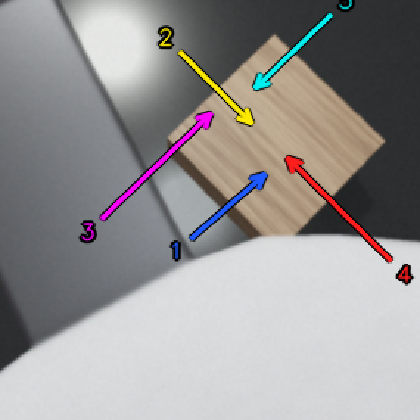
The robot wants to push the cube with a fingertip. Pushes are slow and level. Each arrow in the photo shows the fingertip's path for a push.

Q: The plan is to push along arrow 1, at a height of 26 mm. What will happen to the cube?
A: It slides, and turns counterclockwise by about 15° (seen from above).
